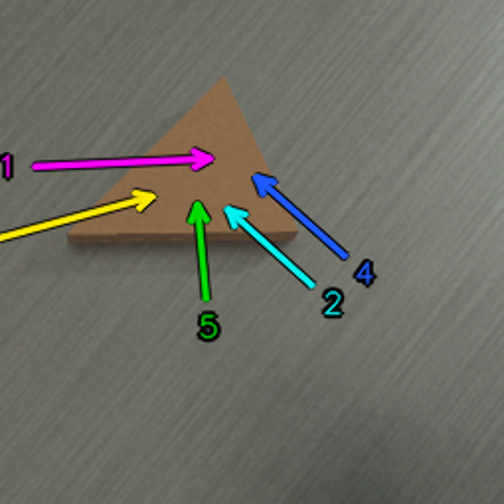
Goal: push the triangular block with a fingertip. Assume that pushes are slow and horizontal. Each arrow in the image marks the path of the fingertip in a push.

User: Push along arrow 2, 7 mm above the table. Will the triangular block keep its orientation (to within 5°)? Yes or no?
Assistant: No
